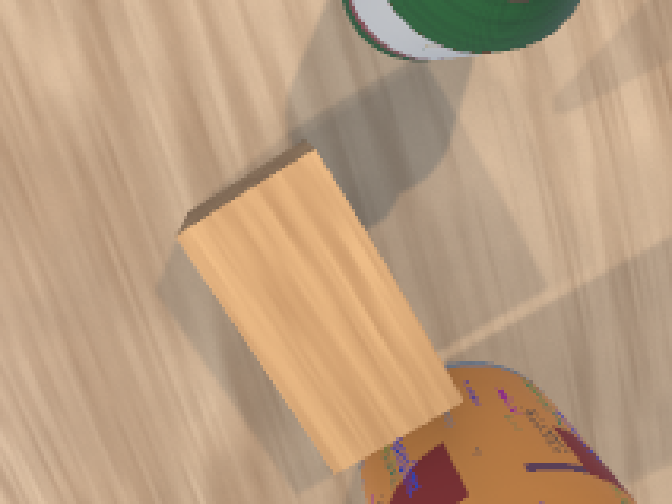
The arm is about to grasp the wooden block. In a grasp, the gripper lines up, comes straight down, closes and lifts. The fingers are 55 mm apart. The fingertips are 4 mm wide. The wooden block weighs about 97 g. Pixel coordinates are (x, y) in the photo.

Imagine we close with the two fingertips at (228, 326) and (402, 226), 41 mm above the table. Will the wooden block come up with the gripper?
Yes.
